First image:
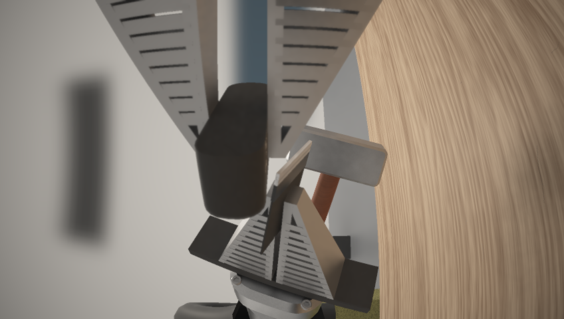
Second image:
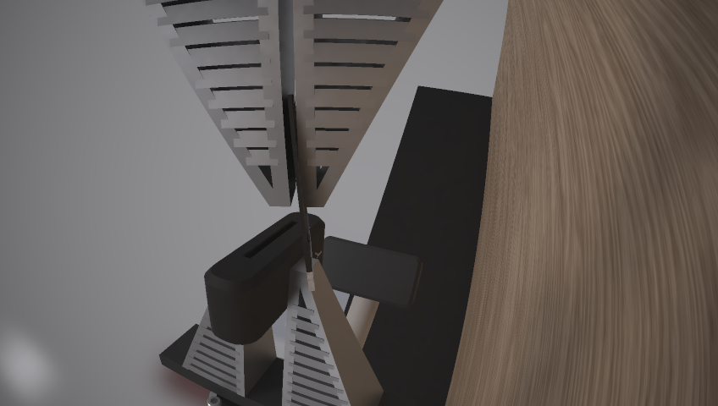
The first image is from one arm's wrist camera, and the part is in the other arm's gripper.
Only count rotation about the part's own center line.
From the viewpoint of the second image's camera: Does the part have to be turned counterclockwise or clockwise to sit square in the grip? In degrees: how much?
Clockwise, 7.0°
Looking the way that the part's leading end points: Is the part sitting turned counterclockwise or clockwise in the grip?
Counterclockwise
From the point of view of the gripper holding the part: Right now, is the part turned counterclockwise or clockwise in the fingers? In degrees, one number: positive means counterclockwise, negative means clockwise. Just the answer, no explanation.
+7.0
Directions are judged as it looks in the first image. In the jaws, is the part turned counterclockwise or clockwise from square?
Clockwise
